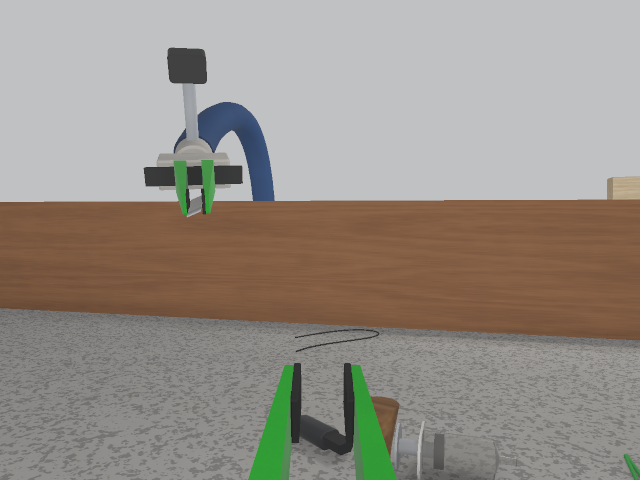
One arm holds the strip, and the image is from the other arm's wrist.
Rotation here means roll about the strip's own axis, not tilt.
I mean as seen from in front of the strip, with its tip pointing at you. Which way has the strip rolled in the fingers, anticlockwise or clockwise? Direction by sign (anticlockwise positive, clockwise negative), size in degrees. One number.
23
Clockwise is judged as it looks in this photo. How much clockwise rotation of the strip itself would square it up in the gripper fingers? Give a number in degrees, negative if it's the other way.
23
